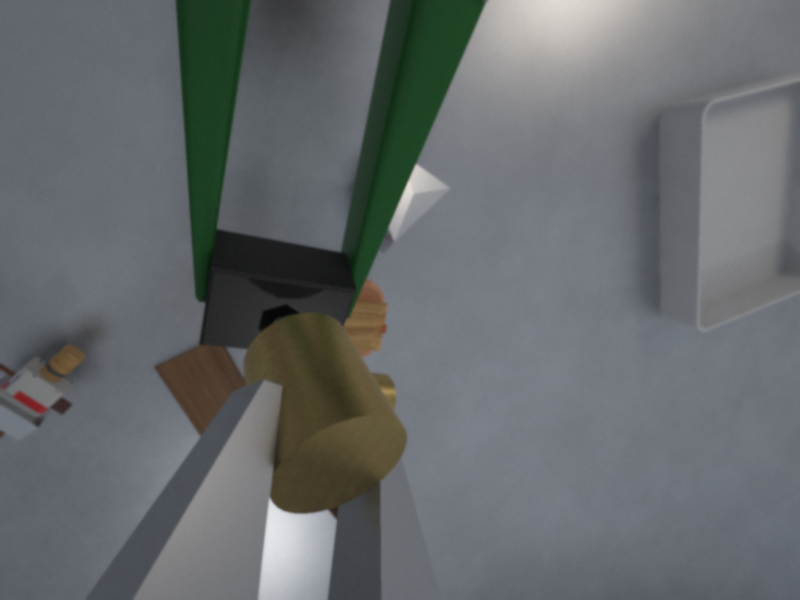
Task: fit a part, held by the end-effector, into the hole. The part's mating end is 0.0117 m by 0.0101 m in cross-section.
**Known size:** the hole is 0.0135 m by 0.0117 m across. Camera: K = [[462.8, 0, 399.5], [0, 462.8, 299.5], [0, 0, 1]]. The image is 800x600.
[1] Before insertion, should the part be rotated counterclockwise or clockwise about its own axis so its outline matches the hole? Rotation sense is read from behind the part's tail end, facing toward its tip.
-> Counterclockwise
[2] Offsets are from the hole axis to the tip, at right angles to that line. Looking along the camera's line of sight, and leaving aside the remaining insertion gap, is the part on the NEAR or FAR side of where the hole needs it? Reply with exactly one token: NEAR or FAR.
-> NEAR
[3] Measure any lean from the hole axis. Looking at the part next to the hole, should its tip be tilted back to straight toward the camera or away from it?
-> Its tip should be tilted back away from the camera.
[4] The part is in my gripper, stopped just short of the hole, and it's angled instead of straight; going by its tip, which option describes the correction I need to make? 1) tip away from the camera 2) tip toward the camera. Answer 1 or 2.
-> 1
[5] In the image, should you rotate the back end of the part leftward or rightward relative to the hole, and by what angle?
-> Leftward, 11.7°
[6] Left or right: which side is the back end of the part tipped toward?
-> Right
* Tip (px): (286, 327)
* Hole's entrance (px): (281, 322)
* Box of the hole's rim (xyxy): [260, 306, 302, 338]
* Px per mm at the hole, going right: 3.4
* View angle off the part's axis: 42.9 deg
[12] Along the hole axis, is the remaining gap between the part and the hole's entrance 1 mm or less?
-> No
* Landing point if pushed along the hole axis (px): (284, 308)
